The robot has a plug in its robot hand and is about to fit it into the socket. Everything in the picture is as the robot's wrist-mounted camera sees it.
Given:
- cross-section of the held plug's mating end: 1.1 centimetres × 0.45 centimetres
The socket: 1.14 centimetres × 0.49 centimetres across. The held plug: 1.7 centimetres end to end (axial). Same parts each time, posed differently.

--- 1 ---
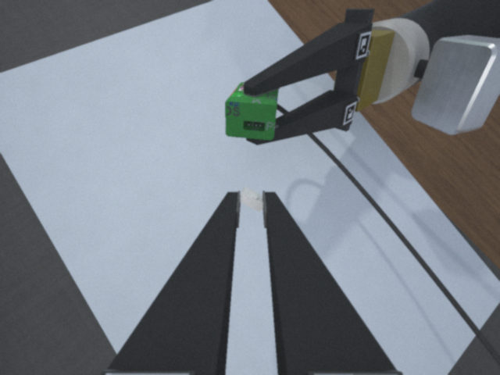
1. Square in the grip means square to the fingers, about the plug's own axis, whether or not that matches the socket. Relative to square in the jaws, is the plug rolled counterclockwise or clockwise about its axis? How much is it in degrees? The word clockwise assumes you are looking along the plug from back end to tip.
27.2° clockwise
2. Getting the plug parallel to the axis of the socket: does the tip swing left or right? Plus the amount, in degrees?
2.1° right
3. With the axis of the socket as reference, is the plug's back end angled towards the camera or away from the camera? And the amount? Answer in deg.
19.4° towards
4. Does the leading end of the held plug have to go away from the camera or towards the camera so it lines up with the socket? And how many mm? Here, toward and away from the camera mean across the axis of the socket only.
34.1 mm towards
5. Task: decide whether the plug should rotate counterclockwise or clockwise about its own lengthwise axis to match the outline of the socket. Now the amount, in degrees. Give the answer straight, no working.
23.4° counterclockwise
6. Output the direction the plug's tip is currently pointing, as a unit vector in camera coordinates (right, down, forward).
[0.01, -0.24, 0.97]

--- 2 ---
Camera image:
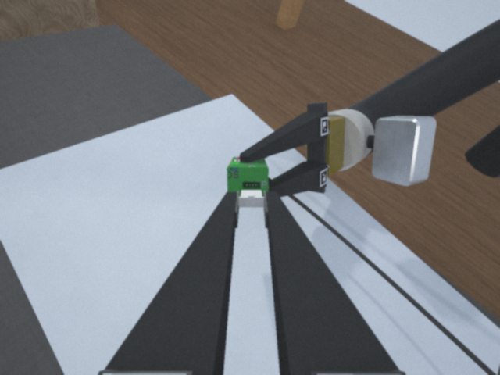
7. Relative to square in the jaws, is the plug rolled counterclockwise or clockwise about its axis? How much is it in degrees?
0.0°
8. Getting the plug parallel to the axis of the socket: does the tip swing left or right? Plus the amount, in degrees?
0.0°
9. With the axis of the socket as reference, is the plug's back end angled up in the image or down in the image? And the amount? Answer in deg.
0.0°
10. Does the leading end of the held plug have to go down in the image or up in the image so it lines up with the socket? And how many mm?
0.0 mm
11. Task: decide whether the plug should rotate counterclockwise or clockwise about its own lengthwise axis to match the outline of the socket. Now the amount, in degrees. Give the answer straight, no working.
0.0°
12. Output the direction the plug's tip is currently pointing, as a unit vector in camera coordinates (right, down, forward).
[0.01, -0.24, 0.97]

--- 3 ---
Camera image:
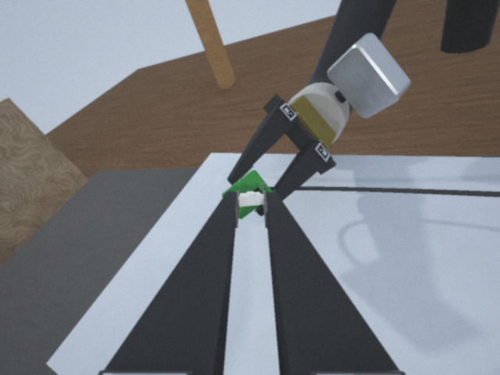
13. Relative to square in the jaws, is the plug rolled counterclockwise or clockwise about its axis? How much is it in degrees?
4.9° counterclockwise
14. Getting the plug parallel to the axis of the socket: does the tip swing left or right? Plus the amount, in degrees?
5.3° right
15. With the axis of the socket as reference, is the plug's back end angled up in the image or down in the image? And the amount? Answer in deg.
1.7° down
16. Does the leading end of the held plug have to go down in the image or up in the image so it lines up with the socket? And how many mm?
0.5 mm down
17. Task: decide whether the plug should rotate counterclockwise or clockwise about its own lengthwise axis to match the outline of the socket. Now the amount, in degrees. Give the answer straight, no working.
32.9° counterclockwise
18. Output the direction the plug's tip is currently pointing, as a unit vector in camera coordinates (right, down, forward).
[-0.05, -0.08, 1.00]

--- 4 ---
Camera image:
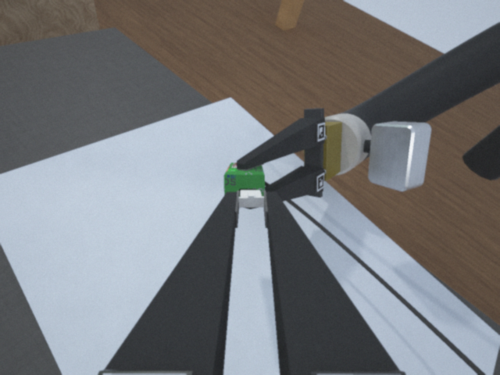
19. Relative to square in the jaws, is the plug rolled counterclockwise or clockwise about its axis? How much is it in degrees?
0.0°
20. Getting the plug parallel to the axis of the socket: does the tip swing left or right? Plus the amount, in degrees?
2.3° right
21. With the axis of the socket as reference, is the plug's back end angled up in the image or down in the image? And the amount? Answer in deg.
0.0°
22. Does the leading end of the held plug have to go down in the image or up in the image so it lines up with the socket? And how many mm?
4.9 mm down
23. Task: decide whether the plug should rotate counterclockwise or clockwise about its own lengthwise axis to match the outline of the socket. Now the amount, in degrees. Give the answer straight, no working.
0.0°
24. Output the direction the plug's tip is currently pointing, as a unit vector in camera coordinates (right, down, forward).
[-0.04, -0.23, 0.97]

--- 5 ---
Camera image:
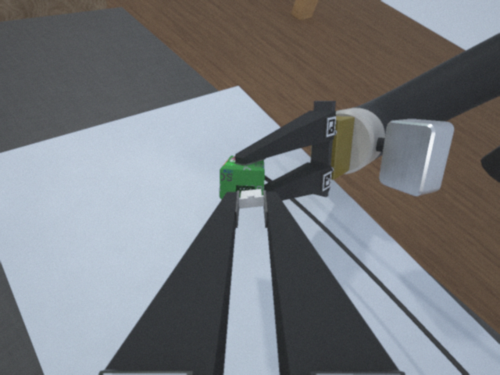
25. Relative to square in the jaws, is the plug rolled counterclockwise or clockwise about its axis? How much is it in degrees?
6.4° counterclockwise
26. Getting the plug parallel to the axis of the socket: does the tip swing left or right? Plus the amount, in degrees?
1.9° right
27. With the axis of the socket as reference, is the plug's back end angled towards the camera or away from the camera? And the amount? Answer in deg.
2.1° towards
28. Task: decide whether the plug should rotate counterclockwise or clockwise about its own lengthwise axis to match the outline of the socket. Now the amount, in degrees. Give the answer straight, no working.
9.0° clockwise
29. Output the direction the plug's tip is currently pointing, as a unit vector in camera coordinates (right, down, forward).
[0.01, -0.24, 0.97]
